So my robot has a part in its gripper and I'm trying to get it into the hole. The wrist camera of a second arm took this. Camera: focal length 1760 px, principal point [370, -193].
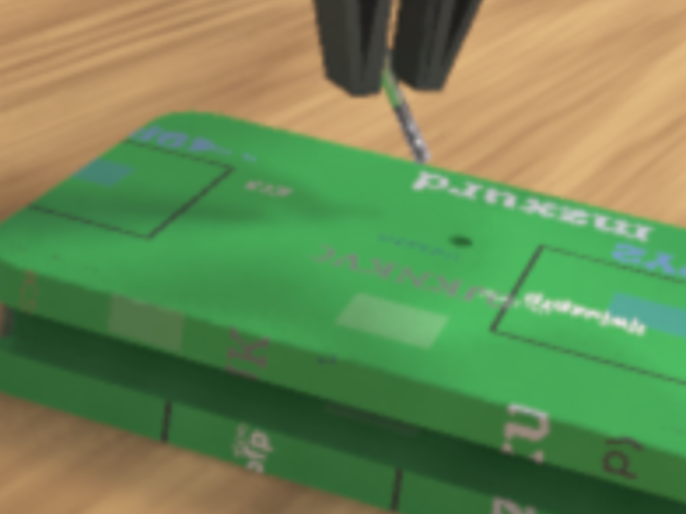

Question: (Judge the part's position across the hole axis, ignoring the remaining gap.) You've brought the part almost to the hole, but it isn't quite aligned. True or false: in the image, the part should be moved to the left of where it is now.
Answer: False
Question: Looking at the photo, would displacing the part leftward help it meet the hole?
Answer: No
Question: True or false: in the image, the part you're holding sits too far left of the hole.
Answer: True
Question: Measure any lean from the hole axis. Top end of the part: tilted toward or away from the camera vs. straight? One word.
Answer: toward
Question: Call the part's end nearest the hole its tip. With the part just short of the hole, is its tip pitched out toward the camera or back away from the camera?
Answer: Back away from the camera
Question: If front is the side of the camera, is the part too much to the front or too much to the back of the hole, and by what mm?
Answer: Too much to the back, 5.8 mm.
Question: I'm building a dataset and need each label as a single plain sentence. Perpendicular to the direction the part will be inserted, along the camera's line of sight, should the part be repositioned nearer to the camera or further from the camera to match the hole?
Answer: It should be repositioned nearer to the camera.
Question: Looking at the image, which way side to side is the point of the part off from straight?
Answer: Right
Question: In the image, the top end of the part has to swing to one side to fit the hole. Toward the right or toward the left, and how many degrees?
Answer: Toward the right, 28°
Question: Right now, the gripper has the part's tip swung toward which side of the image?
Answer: Right
